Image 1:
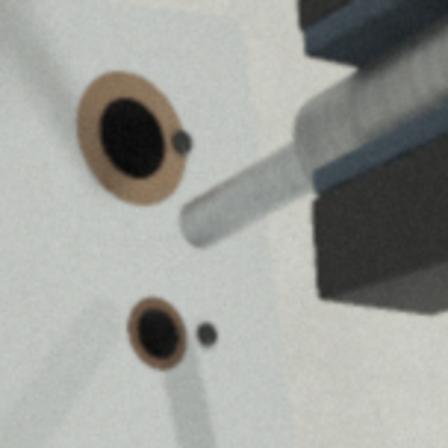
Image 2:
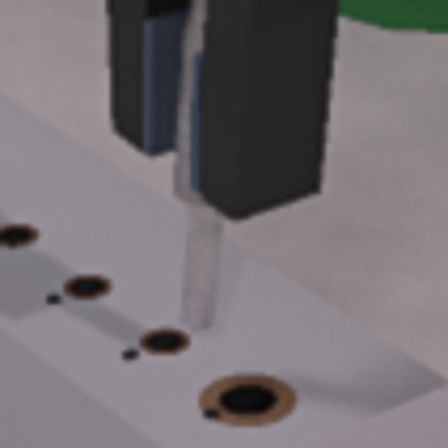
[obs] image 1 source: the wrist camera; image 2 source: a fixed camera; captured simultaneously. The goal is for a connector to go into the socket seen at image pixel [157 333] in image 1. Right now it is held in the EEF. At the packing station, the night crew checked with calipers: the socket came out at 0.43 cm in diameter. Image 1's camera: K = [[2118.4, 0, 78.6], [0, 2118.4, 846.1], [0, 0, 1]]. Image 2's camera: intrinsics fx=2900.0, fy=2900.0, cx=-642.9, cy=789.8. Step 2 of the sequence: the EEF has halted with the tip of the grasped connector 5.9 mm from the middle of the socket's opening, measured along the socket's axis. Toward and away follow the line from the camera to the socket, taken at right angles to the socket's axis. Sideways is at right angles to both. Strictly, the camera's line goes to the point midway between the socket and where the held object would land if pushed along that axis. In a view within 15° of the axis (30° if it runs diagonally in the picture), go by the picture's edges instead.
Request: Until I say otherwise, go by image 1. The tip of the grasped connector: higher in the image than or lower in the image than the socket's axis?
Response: higher

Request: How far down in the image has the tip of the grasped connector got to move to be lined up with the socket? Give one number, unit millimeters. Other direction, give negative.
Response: 6

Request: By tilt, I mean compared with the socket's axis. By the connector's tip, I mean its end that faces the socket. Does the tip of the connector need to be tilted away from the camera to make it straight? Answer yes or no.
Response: no

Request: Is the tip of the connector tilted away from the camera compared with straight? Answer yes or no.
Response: yes

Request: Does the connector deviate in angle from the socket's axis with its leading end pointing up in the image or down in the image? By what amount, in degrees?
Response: down, 1.8 degrees

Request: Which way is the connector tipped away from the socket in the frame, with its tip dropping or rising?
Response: dropping
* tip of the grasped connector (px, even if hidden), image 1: [195, 227]
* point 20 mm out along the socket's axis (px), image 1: [317, 263]
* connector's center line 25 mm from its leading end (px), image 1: [399, 112]
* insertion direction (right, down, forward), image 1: [-0.56, 0.06, 0.83]
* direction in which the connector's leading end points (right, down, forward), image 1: [-0.52, 0.07, 0.85]
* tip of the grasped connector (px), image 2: [197, 325]
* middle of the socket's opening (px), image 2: [165, 341]
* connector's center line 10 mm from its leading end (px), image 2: [203, 251]
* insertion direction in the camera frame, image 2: [0.17, 0.75, 0.64]
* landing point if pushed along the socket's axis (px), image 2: [196, 368]
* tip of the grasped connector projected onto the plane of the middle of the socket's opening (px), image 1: [151, 249]

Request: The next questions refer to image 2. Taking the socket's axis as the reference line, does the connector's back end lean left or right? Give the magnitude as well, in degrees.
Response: right, 2.7 degrees

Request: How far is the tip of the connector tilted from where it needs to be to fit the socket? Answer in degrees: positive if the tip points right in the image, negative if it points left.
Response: -2.7°
